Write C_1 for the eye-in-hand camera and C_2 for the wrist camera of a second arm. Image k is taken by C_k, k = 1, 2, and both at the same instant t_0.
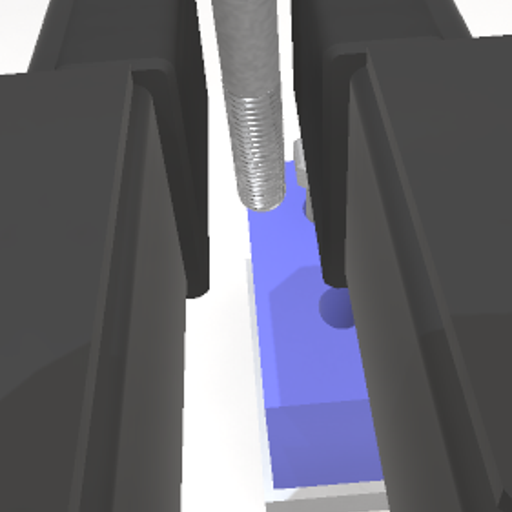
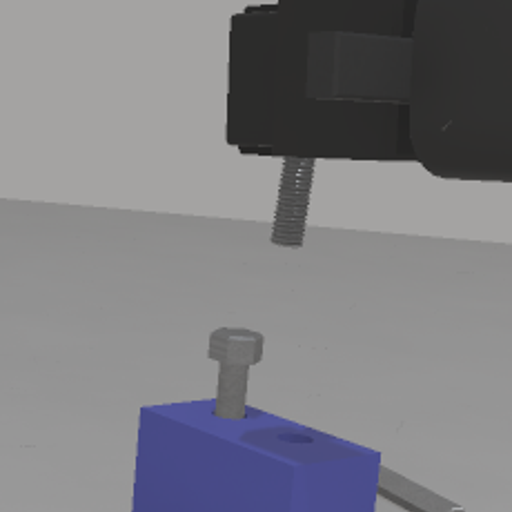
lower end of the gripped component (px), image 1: [262, 191]
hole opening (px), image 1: [340, 307]
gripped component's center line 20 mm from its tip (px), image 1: [252, 88]
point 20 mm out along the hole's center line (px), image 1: [344, 237]
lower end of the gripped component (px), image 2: [286, 243]
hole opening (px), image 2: [295, 438]
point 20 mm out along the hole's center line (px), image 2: [305, 334]
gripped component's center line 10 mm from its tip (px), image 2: [294, 188]
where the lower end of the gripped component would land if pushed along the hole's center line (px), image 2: [265, 450]
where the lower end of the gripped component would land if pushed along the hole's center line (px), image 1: [273, 337]

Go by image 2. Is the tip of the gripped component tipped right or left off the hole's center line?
left

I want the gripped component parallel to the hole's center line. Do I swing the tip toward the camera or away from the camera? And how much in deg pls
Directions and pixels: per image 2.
4° toward

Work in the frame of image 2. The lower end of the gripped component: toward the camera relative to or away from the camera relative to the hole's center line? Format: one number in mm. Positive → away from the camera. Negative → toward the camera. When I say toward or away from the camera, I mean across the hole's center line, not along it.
-10.7

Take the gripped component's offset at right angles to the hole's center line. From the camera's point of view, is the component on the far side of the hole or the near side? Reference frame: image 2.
The near side

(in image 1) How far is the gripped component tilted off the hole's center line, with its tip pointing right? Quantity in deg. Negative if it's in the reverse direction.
0

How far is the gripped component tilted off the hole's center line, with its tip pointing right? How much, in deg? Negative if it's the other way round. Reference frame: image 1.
0
